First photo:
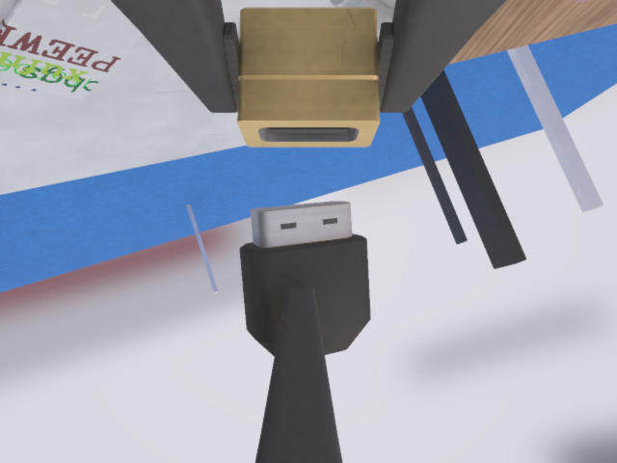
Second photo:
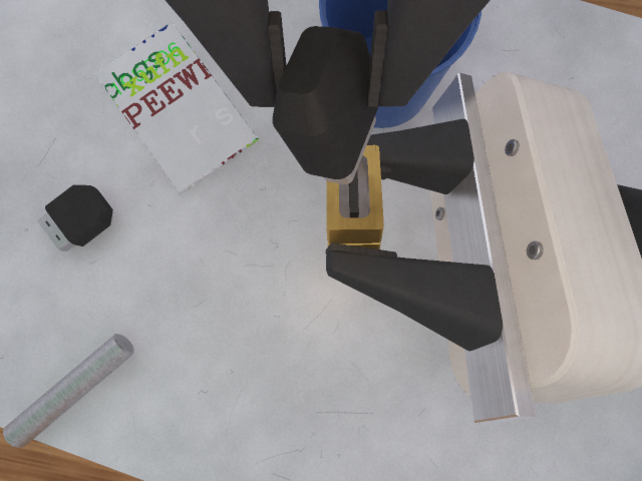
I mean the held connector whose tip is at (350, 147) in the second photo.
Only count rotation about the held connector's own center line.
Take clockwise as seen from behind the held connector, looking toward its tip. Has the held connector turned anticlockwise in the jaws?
no
